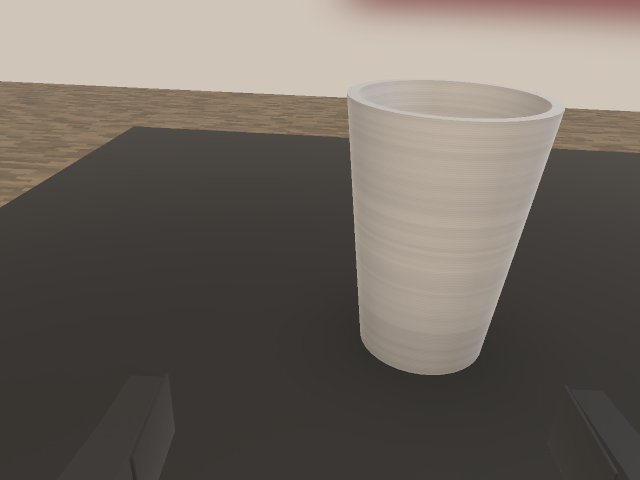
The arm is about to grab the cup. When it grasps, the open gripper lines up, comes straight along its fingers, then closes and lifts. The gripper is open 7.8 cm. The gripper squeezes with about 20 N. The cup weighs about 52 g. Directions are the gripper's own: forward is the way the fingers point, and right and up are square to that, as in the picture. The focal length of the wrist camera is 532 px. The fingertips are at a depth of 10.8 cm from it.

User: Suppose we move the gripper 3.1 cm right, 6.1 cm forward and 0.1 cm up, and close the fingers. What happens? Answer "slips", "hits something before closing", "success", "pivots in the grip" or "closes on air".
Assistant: slips
